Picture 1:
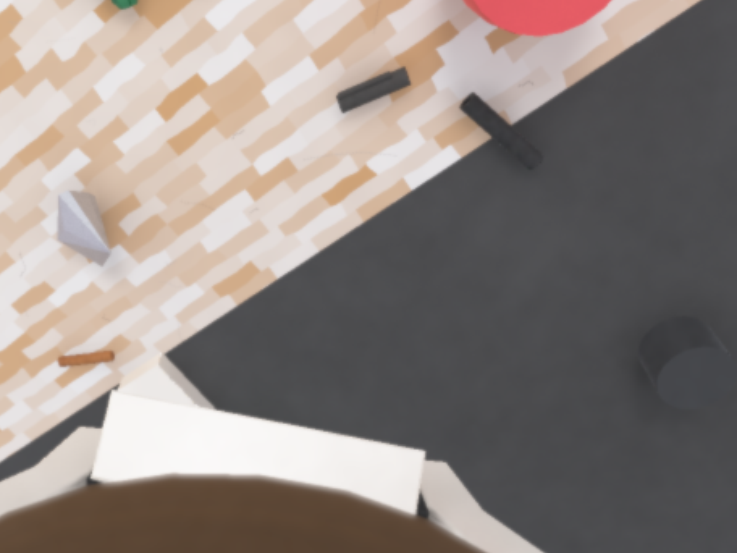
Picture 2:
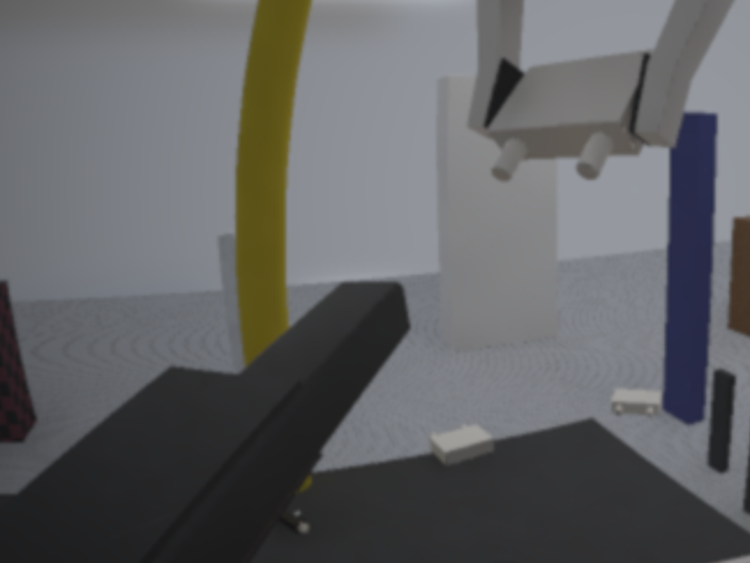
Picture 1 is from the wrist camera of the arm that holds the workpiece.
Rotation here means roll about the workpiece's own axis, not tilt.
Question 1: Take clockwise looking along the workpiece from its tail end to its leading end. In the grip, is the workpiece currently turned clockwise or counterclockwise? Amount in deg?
6° clockwise

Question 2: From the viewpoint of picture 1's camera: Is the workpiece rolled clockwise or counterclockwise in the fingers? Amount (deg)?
6° clockwise

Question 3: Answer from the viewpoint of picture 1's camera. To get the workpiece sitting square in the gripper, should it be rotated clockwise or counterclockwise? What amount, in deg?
6° counterclockwise

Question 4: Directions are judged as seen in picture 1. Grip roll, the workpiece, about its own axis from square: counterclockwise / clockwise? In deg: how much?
6° clockwise
